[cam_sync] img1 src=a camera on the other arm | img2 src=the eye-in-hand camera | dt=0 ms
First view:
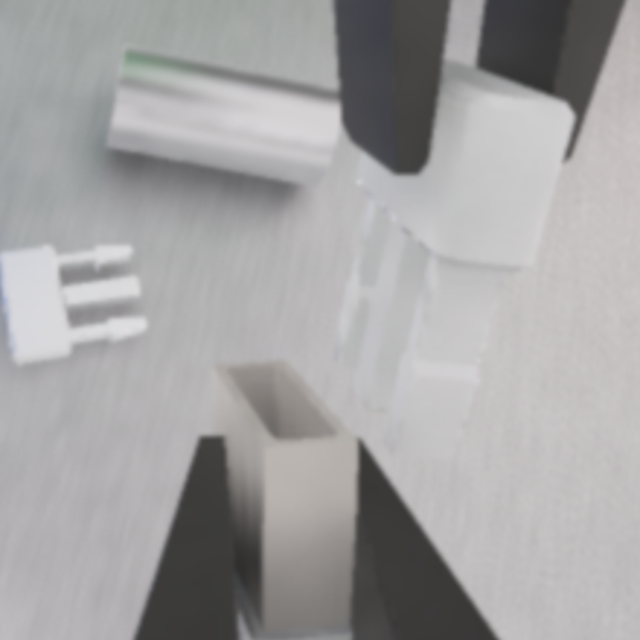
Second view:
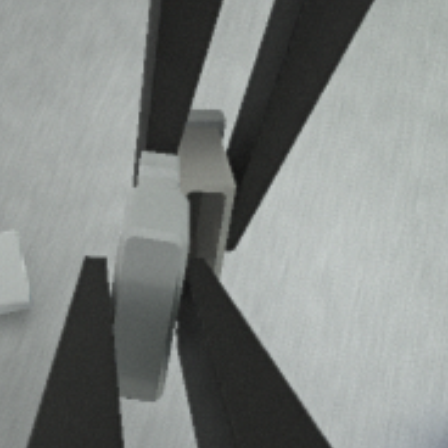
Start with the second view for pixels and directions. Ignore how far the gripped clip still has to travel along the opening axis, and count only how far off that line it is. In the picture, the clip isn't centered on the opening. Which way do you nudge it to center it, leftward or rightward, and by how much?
Rightward, 7.3 mm
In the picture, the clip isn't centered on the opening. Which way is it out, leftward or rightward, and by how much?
Leftward, 7.3 mm
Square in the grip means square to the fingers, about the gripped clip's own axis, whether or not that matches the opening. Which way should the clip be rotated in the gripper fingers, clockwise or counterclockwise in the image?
Counterclockwise
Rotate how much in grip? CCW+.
+5°
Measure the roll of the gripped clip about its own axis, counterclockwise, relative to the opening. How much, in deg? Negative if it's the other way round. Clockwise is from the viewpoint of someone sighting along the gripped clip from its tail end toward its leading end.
-3
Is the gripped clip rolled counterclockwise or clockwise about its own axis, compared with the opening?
clockwise
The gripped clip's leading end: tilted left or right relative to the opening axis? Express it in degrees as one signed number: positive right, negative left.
6
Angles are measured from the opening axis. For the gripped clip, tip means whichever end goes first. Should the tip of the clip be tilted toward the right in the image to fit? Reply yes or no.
no
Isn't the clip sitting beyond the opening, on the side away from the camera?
No
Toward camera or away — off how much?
12.3 mm toward the camera.
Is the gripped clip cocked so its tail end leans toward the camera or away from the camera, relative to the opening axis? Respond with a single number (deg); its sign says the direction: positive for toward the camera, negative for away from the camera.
10
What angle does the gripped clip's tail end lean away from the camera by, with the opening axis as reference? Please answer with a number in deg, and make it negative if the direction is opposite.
-10
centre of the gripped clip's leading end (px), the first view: (387, 404)
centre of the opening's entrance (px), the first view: (276, 398)
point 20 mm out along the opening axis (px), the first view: (278, 235)
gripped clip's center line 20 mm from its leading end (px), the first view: (429, 234)
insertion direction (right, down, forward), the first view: [0.01, 0.97, 0.24]
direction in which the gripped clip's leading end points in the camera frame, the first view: [-0.14, 0.93, 0.35]
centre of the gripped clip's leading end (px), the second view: (152, 210)
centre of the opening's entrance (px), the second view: (198, 248)
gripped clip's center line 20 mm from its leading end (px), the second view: (146, 264)
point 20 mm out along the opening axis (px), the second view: (213, 319)
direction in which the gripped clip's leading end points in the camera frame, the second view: [0.18, -0.39, 0.90]
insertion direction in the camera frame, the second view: [0.04, -0.52, 0.85]
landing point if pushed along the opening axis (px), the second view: (151, 203)
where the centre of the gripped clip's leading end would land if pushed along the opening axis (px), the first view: (386, 422)
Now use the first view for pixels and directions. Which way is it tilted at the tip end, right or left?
left
